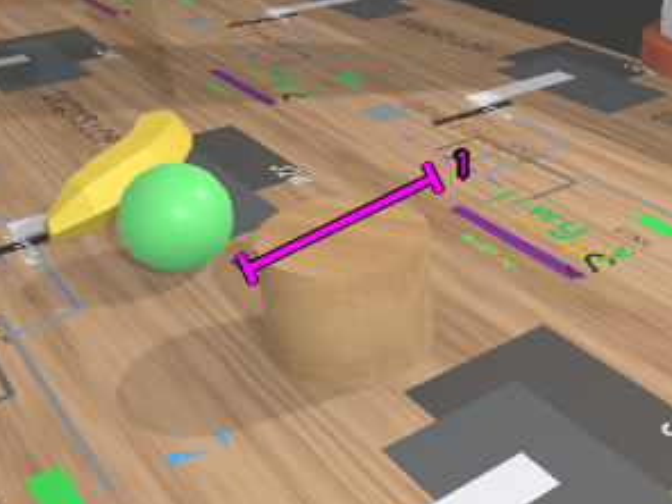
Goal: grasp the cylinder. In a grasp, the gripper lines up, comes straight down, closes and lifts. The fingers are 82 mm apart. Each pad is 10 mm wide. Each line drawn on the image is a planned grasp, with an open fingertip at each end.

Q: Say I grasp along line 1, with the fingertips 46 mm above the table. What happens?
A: The fingers miss it, and close on air.
